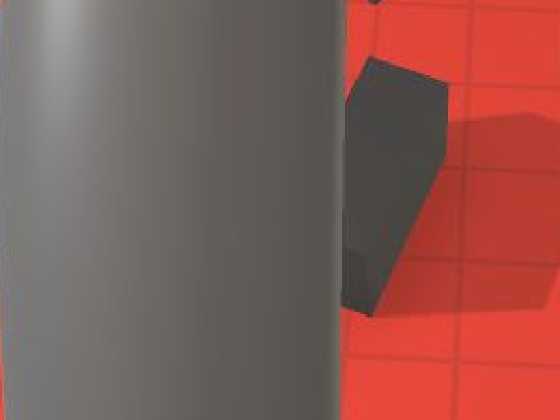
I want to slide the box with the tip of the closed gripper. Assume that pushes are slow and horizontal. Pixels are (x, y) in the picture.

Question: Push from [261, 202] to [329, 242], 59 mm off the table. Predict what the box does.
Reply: It slides, and turns counterclockwise by about 30° (seen from above).
